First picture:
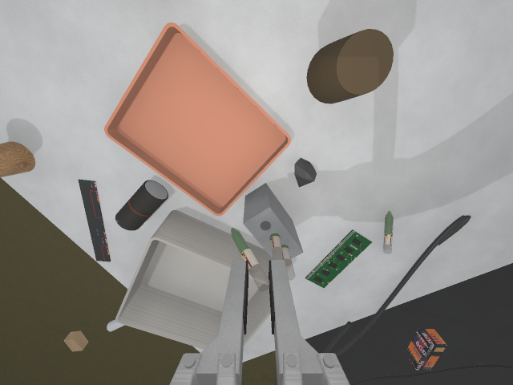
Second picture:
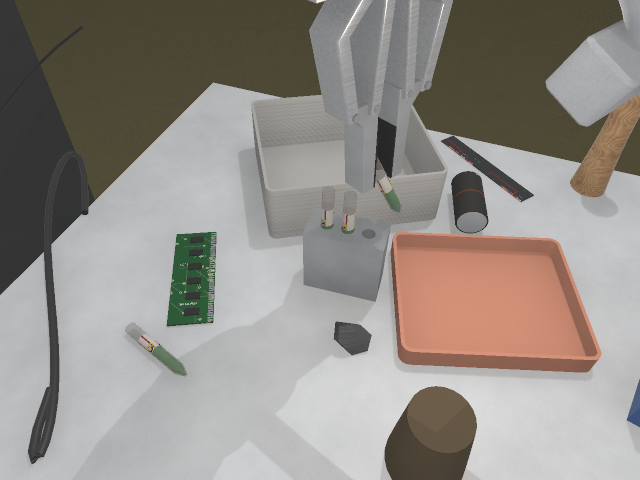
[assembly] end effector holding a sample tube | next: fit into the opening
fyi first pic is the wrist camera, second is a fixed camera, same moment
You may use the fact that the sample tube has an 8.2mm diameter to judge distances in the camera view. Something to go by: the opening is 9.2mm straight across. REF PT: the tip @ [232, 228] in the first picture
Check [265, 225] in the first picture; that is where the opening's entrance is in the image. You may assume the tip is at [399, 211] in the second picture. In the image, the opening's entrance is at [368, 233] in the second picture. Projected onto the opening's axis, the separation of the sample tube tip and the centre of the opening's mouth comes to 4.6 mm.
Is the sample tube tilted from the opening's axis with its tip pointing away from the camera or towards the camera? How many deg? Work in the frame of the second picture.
Away, 15 degrees
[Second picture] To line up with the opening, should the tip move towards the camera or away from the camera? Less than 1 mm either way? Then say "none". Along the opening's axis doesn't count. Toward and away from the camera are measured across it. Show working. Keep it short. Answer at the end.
The second picture: tip at [399, 211], opening at [368, 233]
The first picture: tip at [232, 228], opening at [265, 225]
Let g be the gap along the axis, d the offset away from the second picture's camera, and s the offset to the right in the second picture
s ≈ 17.9 mm
In the second picture it looks 17.5 mm out along the axis: 0.7 g + 0.71 d - 0.03 s = 17.5
In the first picture it looks -27.2 mm across the axis (right is positive): -0.84 d - 0.54 s = -27.2
Solving: g = 4.6 mm, d = 20.9 mm
So: Towards
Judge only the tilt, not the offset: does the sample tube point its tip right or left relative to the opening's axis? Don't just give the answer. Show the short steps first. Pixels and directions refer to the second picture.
Tip at [399, 211]
30 mm back along its center line: [385, 186]
If it were straight, that would be at [405, 178]
The difference has a component of 18.2 px left
At about 1.56 px/mm, that's 18.2 / 1.56 = 11.7 mm
Its rear end leans asin(11.7 / 30) = 23° that way, so its tip points right
So: Right
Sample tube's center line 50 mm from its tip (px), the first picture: [260, 277]
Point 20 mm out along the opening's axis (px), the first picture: [267, 240]
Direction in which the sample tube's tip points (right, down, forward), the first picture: [-0.44, -0.49, 0.75]
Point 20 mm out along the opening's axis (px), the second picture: [371, 212]
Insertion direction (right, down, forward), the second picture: [-0.02, 0.69, 0.73]
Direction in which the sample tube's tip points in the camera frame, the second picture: [0.41, 0.50, 0.76]
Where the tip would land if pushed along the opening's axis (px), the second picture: [398, 216]
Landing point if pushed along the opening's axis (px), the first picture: [232, 225]
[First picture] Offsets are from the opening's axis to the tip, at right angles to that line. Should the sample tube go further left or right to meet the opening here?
right
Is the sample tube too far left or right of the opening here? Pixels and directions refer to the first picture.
left
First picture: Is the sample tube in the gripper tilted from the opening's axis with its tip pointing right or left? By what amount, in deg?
Left, 26 degrees
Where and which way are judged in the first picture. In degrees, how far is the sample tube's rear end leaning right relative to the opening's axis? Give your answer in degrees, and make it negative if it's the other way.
26
